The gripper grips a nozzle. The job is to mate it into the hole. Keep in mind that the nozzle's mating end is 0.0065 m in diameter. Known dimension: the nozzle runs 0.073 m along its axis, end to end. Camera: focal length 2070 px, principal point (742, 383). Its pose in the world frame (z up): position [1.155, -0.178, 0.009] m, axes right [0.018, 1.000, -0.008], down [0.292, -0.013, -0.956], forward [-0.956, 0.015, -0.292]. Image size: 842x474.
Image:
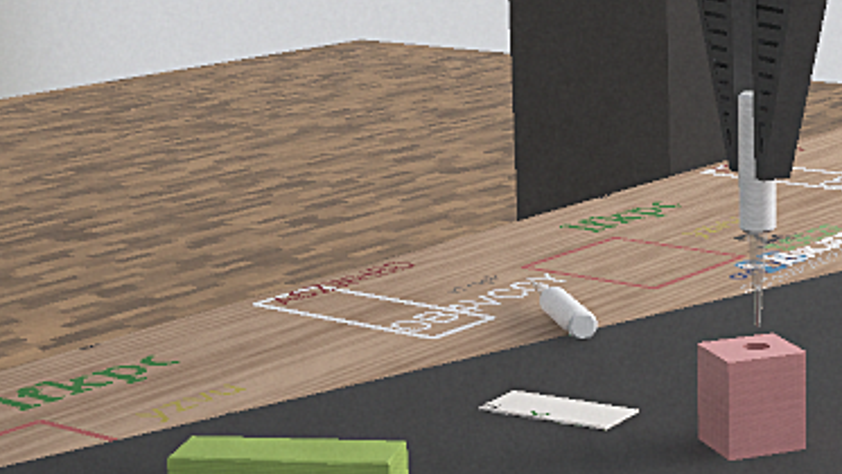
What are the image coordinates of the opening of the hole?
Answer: (756, 346)
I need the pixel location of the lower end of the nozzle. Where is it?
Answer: (757, 325)
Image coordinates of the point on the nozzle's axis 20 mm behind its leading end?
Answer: (757, 263)
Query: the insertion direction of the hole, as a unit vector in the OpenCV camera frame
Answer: [0.01, 0.96, 0.29]
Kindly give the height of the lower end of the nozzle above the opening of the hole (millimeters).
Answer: 6.7
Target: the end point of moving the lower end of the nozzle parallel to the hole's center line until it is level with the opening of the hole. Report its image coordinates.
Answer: (757, 346)
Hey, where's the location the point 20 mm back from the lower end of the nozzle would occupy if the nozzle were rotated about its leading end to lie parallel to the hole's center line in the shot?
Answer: (757, 263)
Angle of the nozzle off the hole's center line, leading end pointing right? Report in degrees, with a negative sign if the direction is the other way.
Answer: 0
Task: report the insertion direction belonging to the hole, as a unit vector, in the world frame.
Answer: [0.00, 0.00, -1.00]
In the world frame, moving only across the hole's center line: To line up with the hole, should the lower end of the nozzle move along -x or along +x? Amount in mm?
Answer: Can't tell exactly from this view: somewhere between 9.0 mm -x and 2.0 mm +x. A closer look or another angle would help.
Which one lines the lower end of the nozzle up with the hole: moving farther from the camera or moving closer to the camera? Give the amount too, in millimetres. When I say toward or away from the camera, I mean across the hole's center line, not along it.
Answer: Hard to tell from this view: somewhere between 6.0 mm closer and 5.0 mm farther. I'd look again from closer, or from another side.
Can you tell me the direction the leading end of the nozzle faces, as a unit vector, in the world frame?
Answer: [0.00, 0.00, -1.00]
